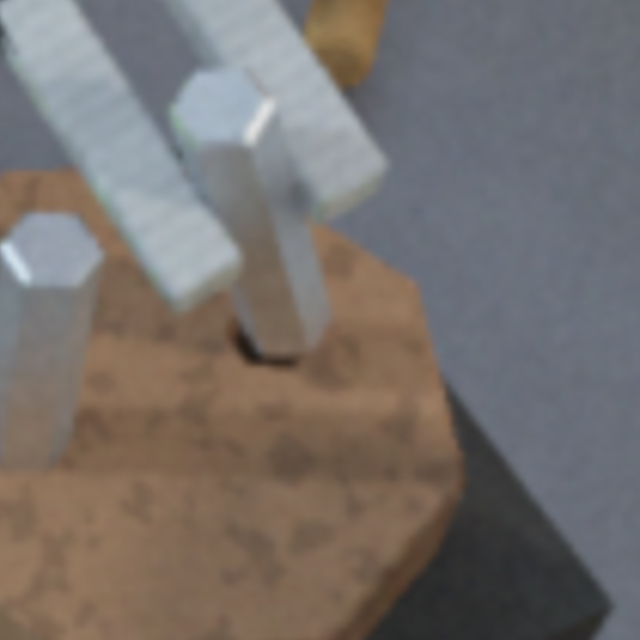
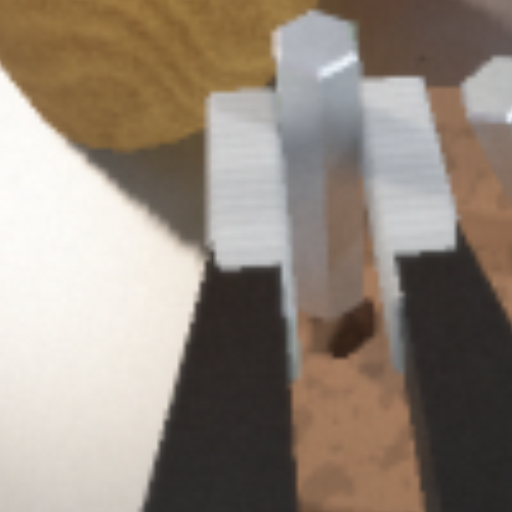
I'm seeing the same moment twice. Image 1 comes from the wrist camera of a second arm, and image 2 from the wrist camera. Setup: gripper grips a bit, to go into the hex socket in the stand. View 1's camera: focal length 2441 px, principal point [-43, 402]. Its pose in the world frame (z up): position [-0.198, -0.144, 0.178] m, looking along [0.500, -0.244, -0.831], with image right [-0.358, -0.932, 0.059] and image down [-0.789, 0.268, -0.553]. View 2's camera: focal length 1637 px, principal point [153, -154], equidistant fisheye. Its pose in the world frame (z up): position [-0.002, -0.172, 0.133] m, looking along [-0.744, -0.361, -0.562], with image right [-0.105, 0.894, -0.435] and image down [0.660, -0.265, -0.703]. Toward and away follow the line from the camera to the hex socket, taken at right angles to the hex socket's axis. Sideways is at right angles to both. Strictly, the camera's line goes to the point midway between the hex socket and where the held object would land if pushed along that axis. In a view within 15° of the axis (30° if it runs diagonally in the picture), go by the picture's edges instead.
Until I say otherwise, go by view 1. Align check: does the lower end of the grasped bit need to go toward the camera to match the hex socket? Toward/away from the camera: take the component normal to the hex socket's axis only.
no

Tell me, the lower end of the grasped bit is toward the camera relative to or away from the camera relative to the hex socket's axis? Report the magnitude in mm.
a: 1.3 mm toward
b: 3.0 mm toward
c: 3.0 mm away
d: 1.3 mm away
a
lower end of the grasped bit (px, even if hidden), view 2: [327, 291]

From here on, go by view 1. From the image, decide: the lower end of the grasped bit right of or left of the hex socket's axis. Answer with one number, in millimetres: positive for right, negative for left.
1.3

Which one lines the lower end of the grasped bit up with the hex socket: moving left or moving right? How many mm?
left, 1.3 mm

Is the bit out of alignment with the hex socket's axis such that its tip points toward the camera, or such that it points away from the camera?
away

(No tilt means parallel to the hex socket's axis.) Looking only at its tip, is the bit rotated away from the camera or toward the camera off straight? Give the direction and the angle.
Away from the camera, 14°
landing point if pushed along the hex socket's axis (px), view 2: [341, 311]
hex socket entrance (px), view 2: [342, 326]
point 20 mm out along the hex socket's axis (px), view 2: [267, 219]
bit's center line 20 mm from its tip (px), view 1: [254, 215]

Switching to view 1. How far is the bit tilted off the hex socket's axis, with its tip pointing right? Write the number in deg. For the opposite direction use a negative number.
15

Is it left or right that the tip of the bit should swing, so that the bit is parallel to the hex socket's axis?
left
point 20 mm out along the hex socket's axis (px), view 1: [308, 196]
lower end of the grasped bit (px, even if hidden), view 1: [287, 322]
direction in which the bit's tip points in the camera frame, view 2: [0.10, 0.77, 0.63]
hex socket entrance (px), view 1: [269, 334]
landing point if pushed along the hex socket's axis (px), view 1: [279, 349]
